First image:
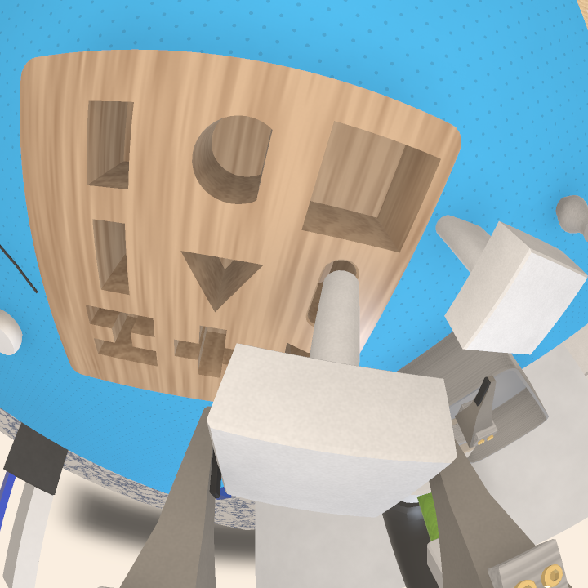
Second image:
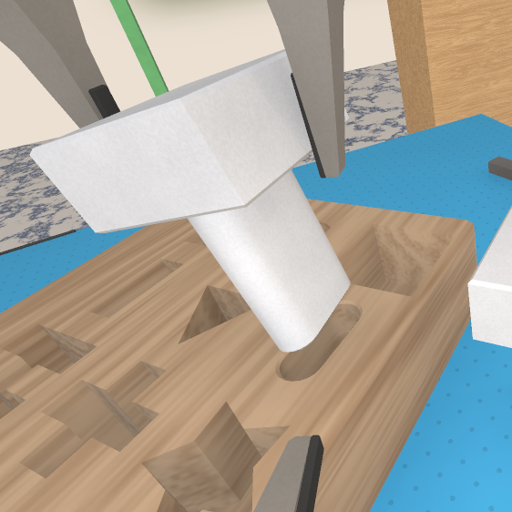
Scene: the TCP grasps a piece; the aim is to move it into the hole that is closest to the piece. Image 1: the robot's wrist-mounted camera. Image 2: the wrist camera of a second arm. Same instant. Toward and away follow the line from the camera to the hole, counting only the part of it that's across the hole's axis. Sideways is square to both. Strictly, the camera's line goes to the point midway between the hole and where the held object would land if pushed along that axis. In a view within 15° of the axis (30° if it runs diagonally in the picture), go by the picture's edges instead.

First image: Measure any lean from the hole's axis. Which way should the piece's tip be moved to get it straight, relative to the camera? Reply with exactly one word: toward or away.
toward

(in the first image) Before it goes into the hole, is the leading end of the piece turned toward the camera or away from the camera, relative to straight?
away

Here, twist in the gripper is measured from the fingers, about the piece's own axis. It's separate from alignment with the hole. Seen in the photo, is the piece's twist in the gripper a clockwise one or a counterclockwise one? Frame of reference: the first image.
It's a clockwise twist.

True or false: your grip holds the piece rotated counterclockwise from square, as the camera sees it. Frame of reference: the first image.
False

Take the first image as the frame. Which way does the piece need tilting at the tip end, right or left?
Left

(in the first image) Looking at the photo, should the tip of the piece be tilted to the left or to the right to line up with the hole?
To the left.

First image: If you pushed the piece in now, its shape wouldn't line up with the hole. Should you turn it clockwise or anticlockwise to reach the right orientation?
Turn it clockwise.

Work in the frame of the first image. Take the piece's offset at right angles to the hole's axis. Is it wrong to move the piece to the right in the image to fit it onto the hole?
Yes

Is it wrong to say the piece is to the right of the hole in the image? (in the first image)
No

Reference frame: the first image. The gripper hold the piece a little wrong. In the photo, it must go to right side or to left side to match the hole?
Left side

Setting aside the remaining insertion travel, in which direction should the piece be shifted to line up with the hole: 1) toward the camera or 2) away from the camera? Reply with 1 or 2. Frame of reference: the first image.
2

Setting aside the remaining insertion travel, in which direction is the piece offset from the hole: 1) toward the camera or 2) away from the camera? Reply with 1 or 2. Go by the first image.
1

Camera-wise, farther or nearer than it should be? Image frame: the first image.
Nearer
